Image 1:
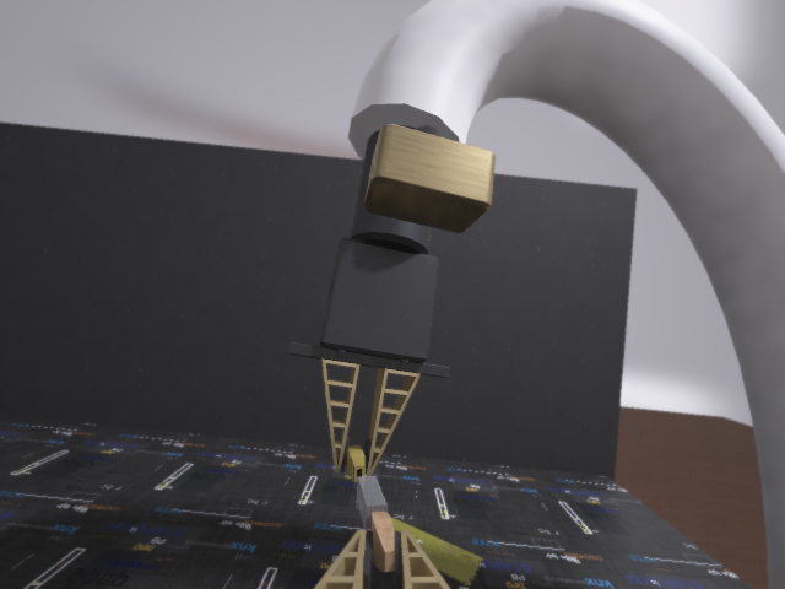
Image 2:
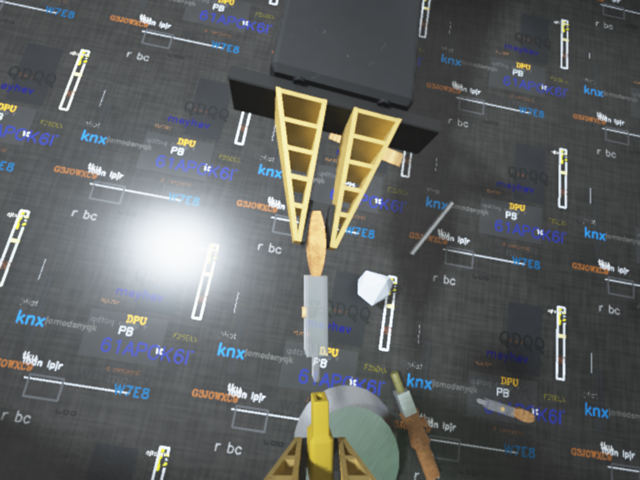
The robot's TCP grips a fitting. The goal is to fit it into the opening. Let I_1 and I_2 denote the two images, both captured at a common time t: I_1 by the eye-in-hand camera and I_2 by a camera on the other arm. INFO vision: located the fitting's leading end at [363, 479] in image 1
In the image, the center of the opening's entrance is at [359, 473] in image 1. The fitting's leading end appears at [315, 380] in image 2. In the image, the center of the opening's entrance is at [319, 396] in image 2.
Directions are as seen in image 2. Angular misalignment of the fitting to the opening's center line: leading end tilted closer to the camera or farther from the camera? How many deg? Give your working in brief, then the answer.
If it were straight, the fitting would be seen about 67° from end-on
It's seen about 67° from end-on
Its back end leans 67 - 67 = 0°
So: 0 degrees
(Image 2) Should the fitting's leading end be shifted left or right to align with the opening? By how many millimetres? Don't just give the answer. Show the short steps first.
Leading end at [315, 380], opening at [319, 396]
Gap along the axis ≈ 5.7 mm
Pushed straight in, it lands at [315, 396]
Its miss has a component of 3.6 px left
Scale that way ≈ 2.76 px/mm
Offset = 3.6 / 2.76 = 1.3 mm
So: 1.3 mm right
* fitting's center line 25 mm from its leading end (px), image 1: [371, 503]
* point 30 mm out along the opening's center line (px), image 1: [368, 501]
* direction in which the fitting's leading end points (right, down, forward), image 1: [-0.20, 0.14, 0.97]
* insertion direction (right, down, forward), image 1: [-0.20, 0.15, 0.97]
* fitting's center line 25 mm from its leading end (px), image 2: [315, 310]
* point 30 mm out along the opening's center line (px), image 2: [318, 313]
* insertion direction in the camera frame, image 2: [0.01, 1.00, -0.05]
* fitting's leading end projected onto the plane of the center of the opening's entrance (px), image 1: [362, 474]
